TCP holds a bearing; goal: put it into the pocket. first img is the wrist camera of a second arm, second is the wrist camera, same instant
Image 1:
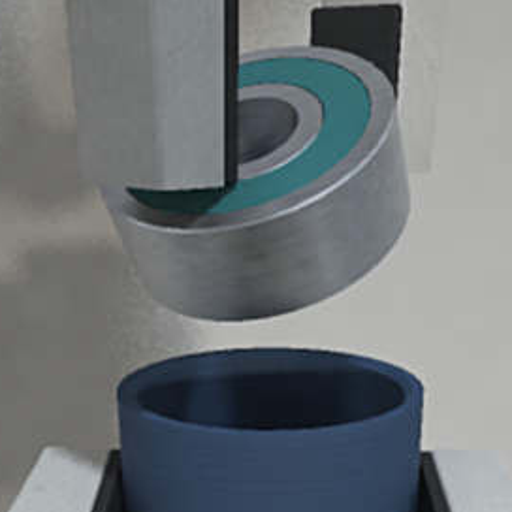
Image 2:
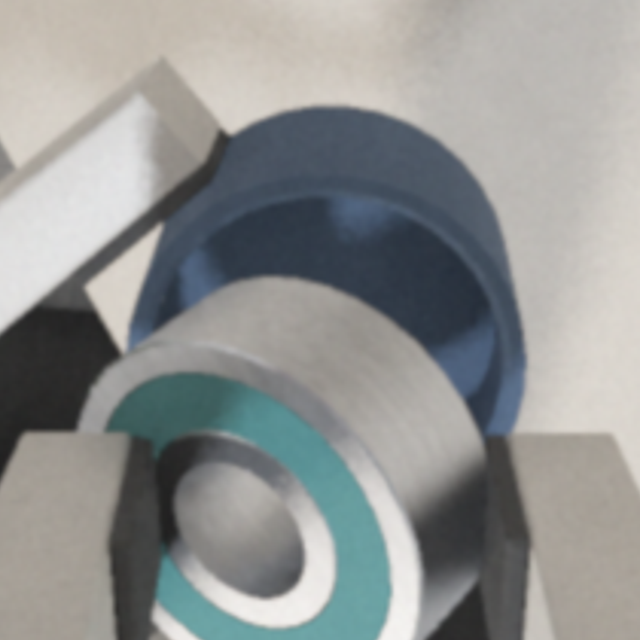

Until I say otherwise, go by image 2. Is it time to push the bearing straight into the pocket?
No. Swing the bearing's back end 30° right and 10° closer to the camera, pivoting on its leading end. Then guide it straight in.
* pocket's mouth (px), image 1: (270, 385)
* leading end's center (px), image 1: (268, 223)
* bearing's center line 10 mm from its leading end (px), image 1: (248, 154)
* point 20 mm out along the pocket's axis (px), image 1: (269, 233)
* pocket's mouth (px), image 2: (325, 373)
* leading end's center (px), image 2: (319, 461)
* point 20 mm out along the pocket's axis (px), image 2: (319, 457)
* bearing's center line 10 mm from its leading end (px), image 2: (259, 515)
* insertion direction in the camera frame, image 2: [0.02, -0.52, 0.86]
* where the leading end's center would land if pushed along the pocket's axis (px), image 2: (325, 371)
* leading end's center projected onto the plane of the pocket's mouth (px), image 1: (269, 384)
